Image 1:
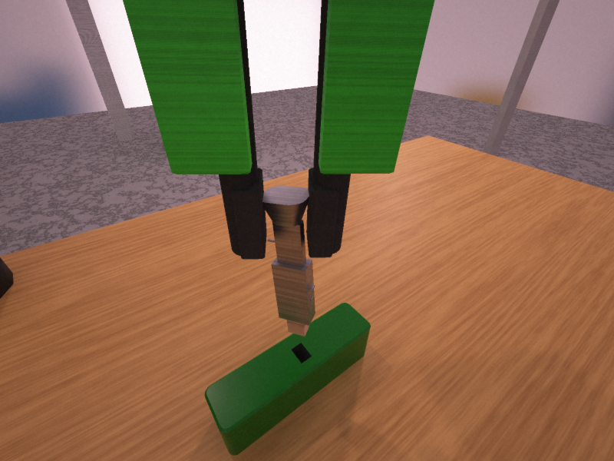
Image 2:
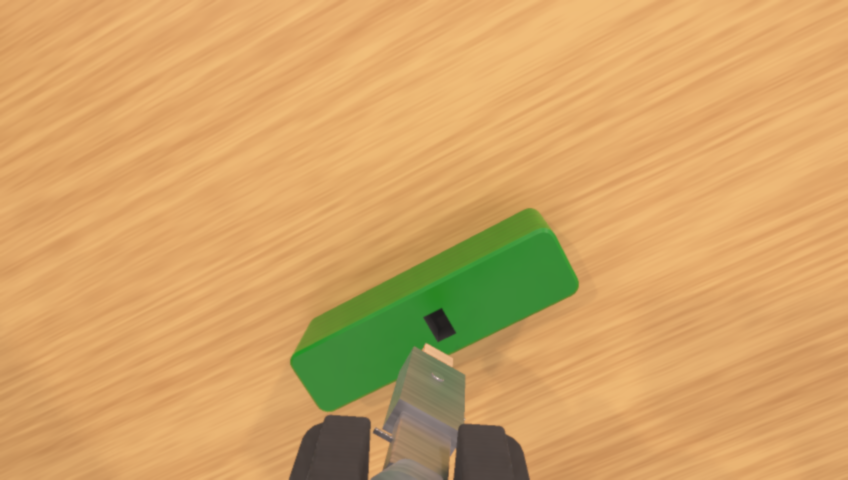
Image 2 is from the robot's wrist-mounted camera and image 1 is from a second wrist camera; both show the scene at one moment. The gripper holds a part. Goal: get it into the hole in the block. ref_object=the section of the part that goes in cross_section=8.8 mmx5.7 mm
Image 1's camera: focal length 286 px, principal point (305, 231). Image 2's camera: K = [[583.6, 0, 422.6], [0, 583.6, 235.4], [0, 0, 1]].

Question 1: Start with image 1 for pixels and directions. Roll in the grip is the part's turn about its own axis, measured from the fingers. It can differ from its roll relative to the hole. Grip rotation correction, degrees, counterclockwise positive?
+25°

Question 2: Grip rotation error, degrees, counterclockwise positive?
-25°

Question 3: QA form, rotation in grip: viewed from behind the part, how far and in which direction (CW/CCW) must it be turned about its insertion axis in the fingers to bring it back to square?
25° CCW

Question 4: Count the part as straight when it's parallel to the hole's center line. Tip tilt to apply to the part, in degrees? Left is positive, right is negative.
+3°

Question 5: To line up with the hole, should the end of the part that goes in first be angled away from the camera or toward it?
away

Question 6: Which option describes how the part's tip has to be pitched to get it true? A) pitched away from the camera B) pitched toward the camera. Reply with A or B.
A

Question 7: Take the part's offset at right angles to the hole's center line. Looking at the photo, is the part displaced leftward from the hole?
Yes

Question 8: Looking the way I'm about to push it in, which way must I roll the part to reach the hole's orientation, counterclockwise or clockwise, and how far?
Clockwise, 33°.

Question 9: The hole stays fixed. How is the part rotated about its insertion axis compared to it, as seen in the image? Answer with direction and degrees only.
counterclockwise 33 degrees

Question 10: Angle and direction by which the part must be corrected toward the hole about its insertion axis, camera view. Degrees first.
33° clockwise

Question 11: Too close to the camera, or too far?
Too close.
